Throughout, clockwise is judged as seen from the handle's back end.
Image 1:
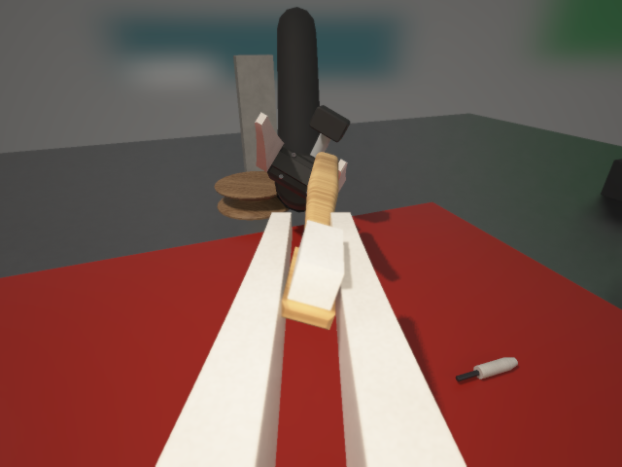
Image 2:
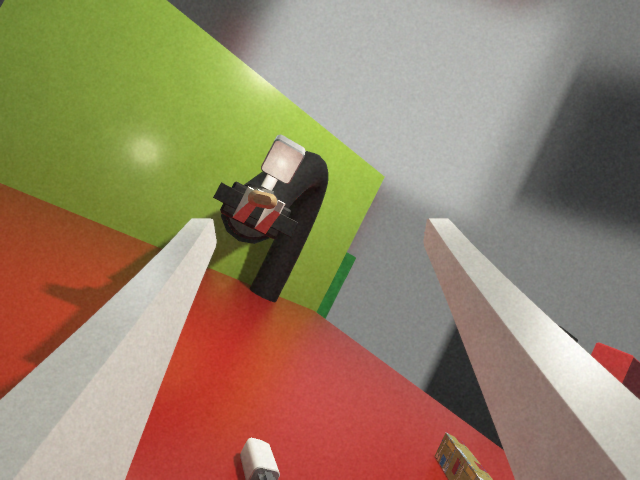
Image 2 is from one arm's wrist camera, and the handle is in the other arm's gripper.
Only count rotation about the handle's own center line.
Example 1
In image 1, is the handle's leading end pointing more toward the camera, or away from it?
away

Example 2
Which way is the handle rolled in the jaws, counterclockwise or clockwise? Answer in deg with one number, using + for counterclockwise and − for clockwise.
-15.6

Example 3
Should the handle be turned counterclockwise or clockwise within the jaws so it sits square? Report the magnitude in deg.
counterclockwise, 15.6°
